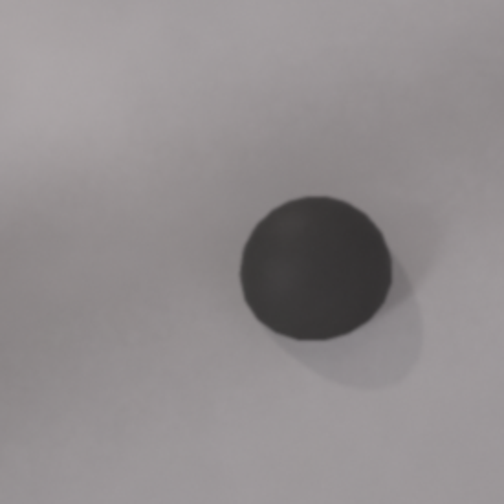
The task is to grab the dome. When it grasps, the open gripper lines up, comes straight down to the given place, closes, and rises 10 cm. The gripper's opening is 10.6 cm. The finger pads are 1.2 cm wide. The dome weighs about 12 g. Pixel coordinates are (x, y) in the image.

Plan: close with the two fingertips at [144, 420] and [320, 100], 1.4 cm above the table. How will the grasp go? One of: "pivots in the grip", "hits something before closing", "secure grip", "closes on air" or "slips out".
slips out
